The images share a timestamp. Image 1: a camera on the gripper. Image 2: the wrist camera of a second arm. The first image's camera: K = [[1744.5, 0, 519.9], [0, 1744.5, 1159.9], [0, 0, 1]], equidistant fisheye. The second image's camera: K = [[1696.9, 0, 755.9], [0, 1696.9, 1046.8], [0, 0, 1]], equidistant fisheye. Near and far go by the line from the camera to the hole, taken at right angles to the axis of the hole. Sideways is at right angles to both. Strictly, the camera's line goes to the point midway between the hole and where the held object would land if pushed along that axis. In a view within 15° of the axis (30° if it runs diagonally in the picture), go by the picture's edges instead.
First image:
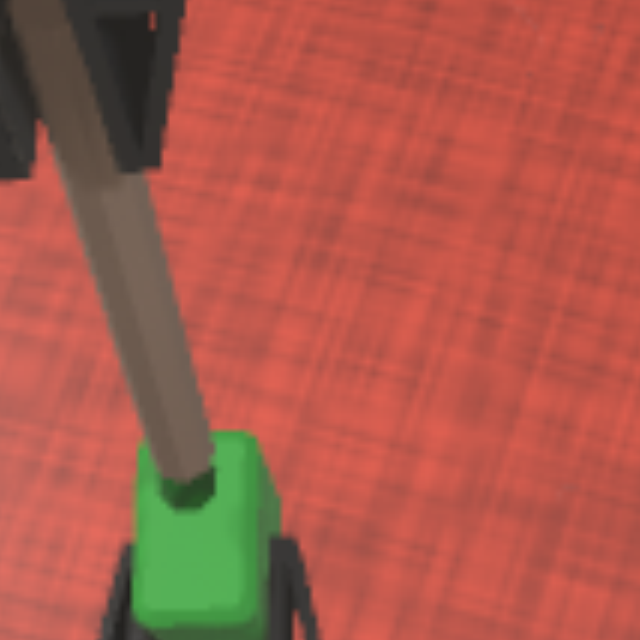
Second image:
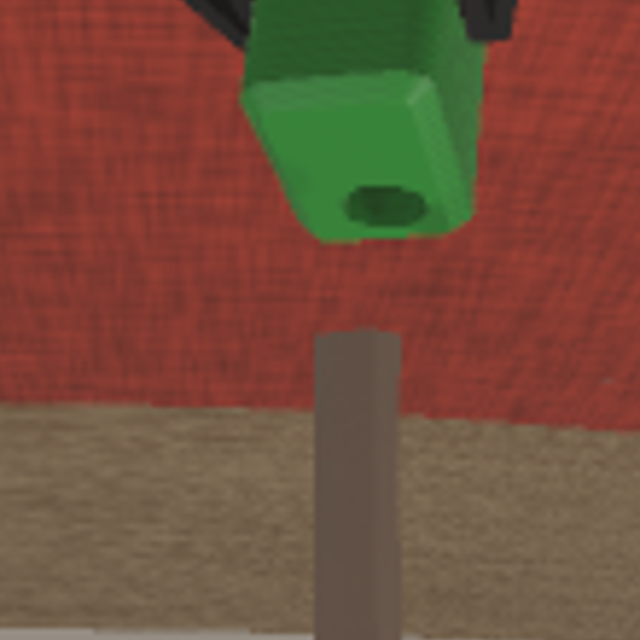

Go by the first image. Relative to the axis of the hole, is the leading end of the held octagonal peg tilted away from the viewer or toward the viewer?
Toward
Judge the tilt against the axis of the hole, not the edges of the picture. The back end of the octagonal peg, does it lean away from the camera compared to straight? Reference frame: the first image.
Yes
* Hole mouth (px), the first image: (187, 482)
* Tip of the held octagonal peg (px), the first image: (183, 454)
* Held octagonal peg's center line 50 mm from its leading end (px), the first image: (118, 231)
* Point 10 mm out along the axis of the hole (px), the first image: (176, 464)
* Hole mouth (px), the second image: (384, 207)
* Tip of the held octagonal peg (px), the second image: (357, 339)
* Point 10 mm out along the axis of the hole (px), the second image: (376, 297)
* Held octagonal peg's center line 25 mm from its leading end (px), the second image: (357, 602)
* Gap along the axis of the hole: 14.3 mm
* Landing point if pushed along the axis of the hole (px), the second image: (368, 208)
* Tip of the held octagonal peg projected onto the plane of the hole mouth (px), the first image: (198, 481)
